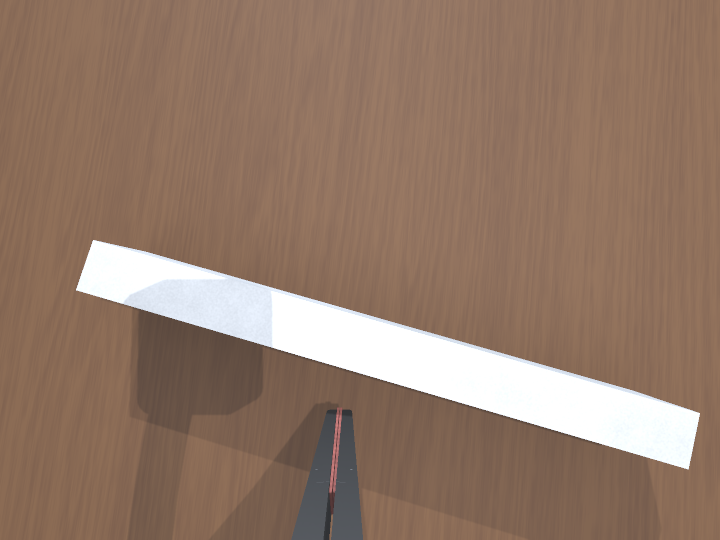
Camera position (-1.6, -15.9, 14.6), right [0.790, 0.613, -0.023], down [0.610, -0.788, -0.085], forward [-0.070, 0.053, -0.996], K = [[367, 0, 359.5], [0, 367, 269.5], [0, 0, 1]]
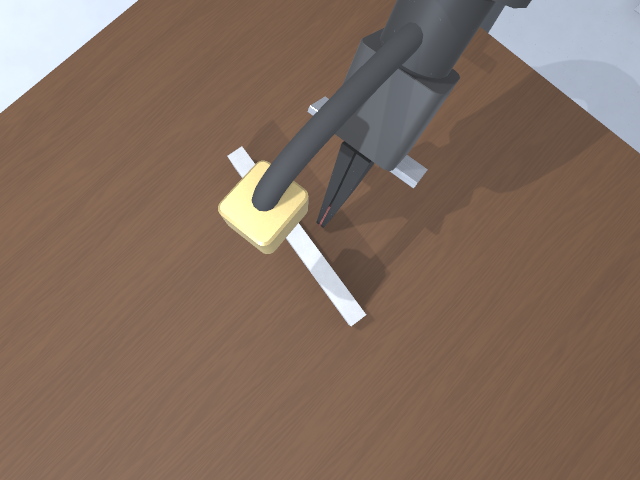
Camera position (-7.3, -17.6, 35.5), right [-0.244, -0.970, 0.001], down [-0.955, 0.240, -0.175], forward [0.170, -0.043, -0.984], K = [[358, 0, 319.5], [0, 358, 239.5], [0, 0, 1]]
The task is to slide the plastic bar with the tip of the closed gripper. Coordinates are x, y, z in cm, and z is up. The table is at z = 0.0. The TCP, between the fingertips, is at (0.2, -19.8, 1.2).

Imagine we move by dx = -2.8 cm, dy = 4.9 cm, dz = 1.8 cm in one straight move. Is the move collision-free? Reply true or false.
false

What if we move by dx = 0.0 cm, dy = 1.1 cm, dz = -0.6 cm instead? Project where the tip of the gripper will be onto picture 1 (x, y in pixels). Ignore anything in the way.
(358, 390)
